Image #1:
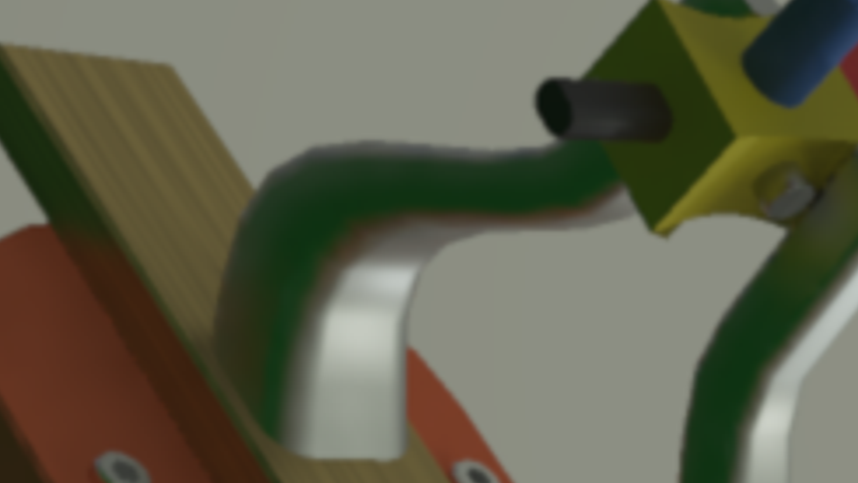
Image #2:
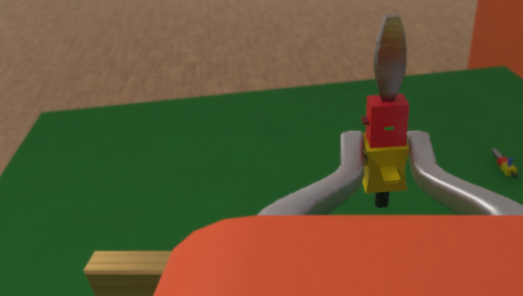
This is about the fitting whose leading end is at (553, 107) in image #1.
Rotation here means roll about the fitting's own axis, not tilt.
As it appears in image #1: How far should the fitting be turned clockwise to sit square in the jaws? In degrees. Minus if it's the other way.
-8
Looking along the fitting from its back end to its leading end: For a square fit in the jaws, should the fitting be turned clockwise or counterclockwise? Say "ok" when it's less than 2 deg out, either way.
Clockwise
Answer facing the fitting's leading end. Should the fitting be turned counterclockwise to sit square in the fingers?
Yes
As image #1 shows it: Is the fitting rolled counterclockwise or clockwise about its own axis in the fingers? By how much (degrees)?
Clockwise, 8 deg
